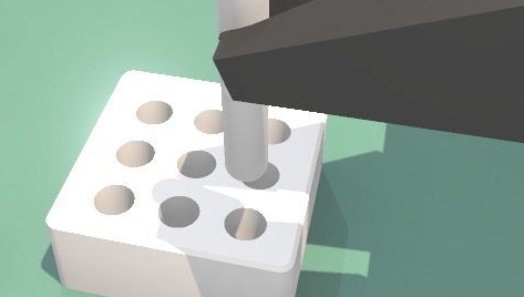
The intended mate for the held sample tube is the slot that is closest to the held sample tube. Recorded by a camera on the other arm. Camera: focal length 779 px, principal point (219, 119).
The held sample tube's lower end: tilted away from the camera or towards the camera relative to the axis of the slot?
away
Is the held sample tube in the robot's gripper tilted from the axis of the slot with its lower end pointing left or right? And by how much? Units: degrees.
1 degree right
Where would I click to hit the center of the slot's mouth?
(245, 223)
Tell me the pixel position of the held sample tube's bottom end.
(246, 166)
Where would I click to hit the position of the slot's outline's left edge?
(224, 223)
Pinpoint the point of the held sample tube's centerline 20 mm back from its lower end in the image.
(245, 106)
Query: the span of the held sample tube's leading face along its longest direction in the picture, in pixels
38
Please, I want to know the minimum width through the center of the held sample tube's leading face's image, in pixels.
30
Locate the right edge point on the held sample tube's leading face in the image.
(265, 166)
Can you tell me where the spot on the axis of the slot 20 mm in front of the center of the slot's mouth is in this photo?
(246, 166)
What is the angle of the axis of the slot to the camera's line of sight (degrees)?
40
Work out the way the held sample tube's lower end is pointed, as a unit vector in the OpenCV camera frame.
[0.04, 0.66, 0.75]
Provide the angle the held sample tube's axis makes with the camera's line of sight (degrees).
38
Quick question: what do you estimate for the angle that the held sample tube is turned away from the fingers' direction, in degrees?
67
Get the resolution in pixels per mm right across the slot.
4.1
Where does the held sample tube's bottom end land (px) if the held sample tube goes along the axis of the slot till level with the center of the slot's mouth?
(245, 223)
